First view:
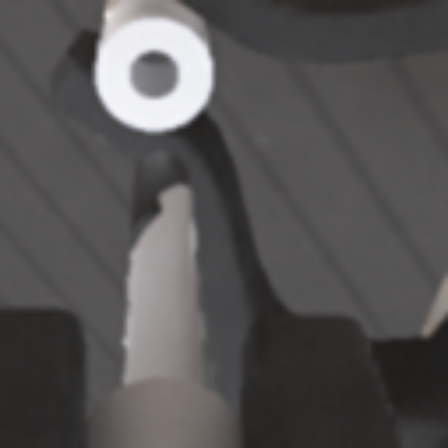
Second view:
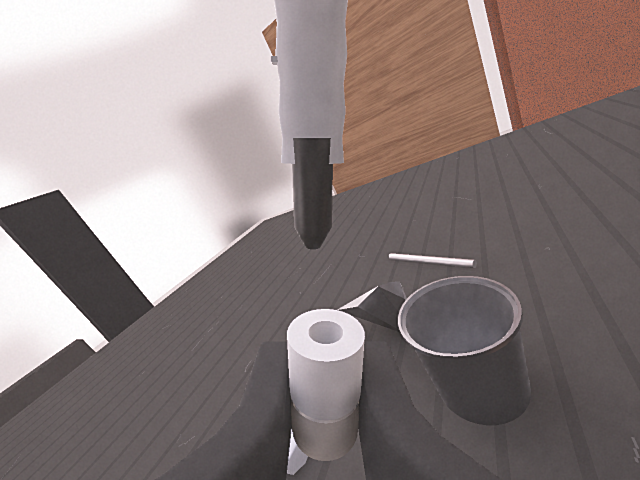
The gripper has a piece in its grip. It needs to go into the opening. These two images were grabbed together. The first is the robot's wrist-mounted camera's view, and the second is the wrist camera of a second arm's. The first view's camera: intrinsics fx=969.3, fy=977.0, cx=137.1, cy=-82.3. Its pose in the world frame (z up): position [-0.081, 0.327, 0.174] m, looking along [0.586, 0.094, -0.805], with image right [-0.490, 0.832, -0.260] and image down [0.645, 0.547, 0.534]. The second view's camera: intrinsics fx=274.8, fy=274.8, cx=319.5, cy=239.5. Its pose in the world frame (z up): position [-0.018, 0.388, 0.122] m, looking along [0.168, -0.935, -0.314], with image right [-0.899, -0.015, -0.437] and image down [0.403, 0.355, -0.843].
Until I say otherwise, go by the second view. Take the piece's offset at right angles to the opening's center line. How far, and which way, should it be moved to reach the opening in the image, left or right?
2.0 mm right

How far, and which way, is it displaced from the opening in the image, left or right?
2.0 mm left

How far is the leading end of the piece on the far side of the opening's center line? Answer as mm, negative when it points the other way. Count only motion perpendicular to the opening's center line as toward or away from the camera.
-2.2

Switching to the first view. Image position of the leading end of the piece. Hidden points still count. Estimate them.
(161, 163)

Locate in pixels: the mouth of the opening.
(154, 75)

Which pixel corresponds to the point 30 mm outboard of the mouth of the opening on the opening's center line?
(153, 200)

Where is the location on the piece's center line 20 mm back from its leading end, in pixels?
(161, 276)

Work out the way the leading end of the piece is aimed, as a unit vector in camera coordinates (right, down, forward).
[0.02, -0.20, 0.98]

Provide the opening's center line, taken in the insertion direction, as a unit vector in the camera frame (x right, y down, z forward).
[0.02, -0.20, 0.98]

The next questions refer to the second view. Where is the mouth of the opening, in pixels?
(325, 331)

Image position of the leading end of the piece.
(313, 246)

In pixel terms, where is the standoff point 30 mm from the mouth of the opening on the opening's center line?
(327, 151)

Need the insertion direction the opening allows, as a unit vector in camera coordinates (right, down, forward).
[0.00, 0.93, 0.36]

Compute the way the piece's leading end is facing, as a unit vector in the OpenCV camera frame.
[0.00, 0.93, 0.36]

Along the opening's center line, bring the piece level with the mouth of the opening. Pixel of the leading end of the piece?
(314, 340)

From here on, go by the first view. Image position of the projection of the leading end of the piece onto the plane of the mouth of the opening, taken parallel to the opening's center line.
(160, 98)
